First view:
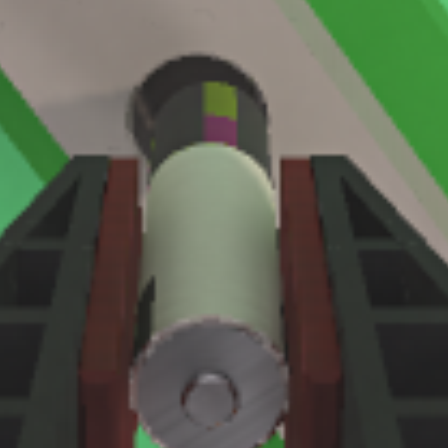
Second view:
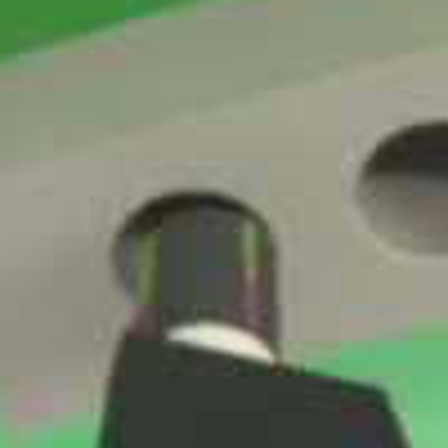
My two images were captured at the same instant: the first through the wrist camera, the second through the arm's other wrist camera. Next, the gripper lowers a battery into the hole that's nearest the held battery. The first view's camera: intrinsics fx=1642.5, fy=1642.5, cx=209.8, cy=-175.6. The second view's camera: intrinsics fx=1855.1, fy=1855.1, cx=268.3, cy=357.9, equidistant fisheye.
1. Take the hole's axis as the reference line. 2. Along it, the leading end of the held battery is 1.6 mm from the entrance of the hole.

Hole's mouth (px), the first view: (196, 120)
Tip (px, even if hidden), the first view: (210, 135)
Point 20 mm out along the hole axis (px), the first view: (195, 213)
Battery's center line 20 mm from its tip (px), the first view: (210, 231)
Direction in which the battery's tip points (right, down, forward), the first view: [0.00, -0.19, 0.98]
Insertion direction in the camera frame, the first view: [0.00, -0.19, 0.98]
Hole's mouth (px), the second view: (193, 260)
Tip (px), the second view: (208, 262)
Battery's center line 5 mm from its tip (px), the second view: (207, 301)
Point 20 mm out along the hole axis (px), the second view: (190, 428)
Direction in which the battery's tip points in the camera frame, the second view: [-0.02, -0.62, 0.79]
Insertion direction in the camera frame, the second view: [-0.02, -0.62, 0.79]
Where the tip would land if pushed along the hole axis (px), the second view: (208, 250)
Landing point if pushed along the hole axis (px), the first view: (210, 129)
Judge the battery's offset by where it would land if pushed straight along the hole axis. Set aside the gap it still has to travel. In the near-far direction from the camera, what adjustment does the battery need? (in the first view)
Move it nearer the camera.
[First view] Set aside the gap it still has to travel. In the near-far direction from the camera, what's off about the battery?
It's too far from the camera.
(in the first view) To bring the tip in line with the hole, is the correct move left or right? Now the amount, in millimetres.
1.2 mm left
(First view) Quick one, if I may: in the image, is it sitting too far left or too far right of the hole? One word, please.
right
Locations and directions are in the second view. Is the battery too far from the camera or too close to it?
Too close to the camera, by 1.0 mm.
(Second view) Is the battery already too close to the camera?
Yes
